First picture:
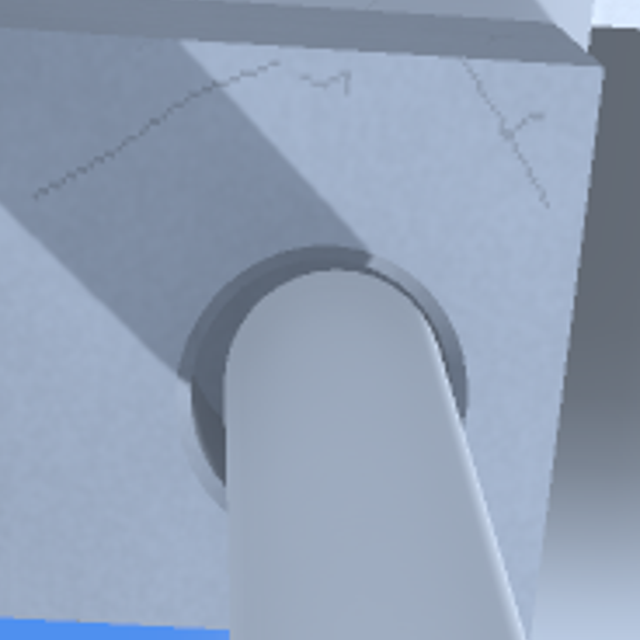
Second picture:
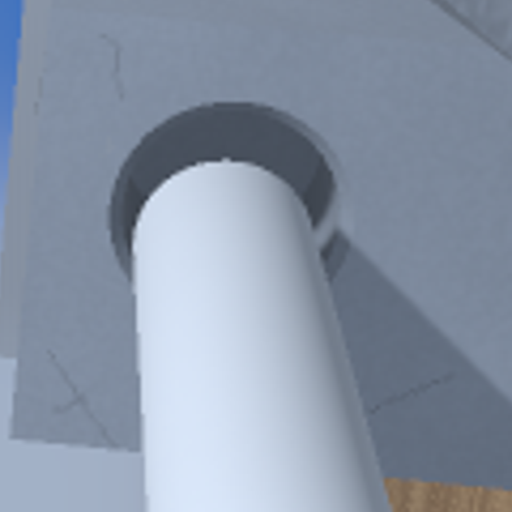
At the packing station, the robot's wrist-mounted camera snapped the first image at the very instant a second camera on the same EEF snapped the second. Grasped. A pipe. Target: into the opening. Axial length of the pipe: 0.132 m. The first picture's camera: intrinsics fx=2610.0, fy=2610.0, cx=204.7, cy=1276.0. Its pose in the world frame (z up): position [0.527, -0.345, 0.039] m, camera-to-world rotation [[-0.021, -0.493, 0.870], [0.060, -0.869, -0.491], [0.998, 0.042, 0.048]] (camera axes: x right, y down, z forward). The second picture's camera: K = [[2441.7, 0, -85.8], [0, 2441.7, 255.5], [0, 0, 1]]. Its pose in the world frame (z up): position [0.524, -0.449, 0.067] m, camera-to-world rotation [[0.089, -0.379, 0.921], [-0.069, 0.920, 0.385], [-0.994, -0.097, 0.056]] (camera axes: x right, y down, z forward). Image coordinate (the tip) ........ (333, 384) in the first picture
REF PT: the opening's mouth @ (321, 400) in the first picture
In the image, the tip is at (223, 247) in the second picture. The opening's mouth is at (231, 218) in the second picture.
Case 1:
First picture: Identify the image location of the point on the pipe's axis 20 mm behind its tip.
(347, 473)
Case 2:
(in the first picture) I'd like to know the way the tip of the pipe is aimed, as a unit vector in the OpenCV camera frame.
[0.00, -0.55, 0.84]
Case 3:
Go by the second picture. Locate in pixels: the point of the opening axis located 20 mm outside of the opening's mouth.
(240, 309)
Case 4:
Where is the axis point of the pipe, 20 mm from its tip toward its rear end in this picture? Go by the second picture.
(237, 336)
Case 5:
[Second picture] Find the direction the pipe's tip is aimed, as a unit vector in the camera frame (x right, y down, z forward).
[0.07, -0.32, 0.94]
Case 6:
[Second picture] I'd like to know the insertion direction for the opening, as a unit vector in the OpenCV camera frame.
[0.09, -0.34, 0.94]
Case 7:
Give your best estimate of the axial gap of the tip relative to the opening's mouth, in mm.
2.4 mm
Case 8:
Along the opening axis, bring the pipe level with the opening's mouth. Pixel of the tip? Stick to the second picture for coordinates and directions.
(222, 236)
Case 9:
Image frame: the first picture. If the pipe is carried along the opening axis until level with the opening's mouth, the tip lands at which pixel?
(331, 375)
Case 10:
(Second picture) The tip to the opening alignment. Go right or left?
right
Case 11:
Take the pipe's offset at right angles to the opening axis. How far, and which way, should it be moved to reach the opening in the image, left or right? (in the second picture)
0.8 mm right
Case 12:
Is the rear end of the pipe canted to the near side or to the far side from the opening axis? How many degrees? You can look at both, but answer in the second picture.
near side, 1°
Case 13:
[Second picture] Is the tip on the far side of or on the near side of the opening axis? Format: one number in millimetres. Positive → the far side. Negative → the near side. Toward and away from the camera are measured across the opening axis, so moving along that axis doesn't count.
1.5
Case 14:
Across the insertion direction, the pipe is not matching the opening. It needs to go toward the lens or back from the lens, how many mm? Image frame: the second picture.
Toward the lens, 1.5 mm.
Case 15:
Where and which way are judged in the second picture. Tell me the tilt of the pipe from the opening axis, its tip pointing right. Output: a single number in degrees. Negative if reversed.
-1
